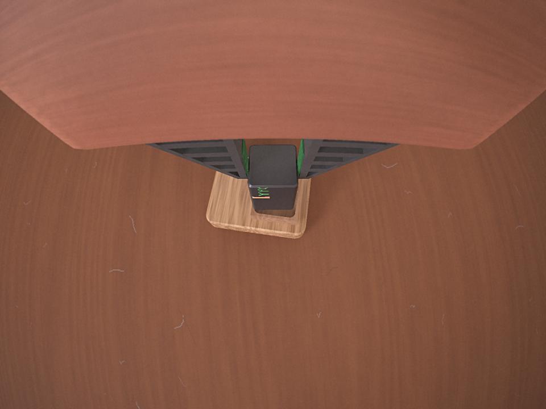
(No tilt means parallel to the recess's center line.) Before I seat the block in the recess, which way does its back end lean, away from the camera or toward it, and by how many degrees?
Away from the camera, by 2 degrees.
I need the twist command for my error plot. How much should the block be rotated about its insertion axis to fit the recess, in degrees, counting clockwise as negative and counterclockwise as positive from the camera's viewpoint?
-8°
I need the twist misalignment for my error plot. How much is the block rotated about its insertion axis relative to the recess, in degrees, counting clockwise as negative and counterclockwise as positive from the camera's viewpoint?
8°
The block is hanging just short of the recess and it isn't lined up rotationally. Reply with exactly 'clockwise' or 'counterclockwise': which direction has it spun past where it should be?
counterclockwise
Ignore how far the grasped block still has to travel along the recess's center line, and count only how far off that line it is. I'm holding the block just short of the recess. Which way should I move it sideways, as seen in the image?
Right.
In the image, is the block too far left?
Yes
